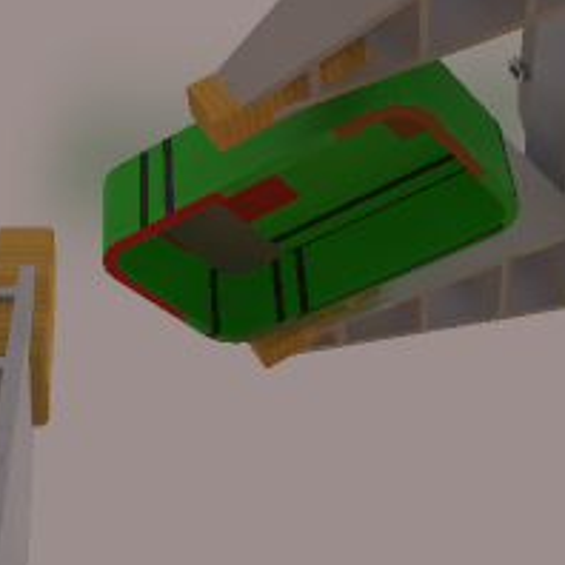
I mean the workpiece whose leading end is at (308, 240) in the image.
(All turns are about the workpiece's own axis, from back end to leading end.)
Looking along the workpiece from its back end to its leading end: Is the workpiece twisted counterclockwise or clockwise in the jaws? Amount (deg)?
Clockwise, 29.9°
